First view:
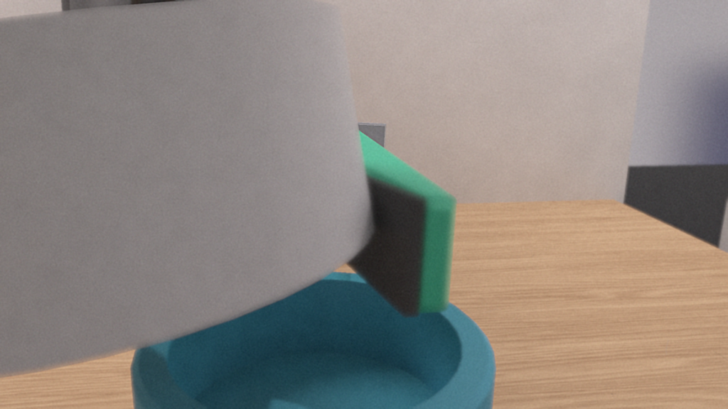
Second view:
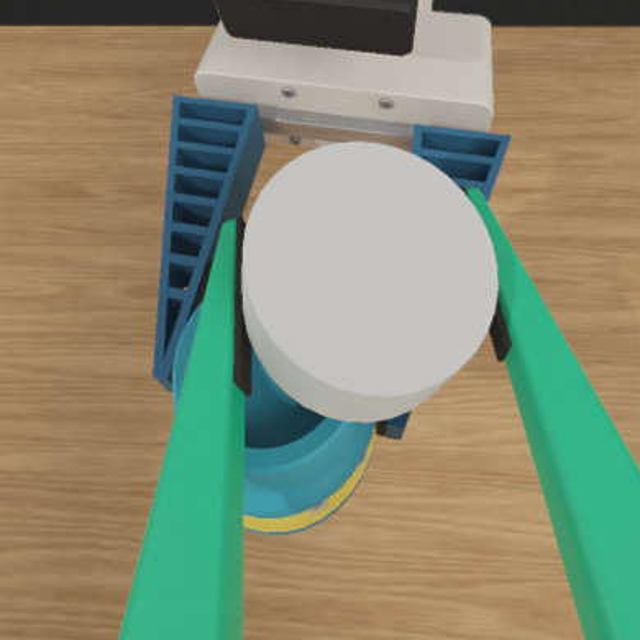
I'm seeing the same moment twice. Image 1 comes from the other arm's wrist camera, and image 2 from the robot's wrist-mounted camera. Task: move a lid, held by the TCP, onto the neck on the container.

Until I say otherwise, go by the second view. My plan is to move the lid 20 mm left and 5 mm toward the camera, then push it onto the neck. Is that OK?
No. Tilt the lid's rear end 7.6° left and 8.1° away from the camera, pivoting on its leading end. Then make that move, and guide it straight on.
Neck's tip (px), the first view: (316, 337)
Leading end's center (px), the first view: (134, 264)
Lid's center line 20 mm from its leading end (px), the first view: (86, 62)
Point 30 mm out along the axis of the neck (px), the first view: (315, 92)
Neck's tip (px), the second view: (269, 353)
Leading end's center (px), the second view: (354, 289)
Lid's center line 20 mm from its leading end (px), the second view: (370, 250)
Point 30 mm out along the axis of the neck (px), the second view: (254, 286)
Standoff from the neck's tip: 14 mm
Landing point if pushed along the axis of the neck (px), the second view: (354, 319)
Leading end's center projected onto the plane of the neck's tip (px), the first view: (145, 385)
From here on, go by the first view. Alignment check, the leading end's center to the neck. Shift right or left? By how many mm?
Right, 19 mm
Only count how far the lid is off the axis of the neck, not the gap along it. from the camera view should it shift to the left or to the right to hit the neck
to the right
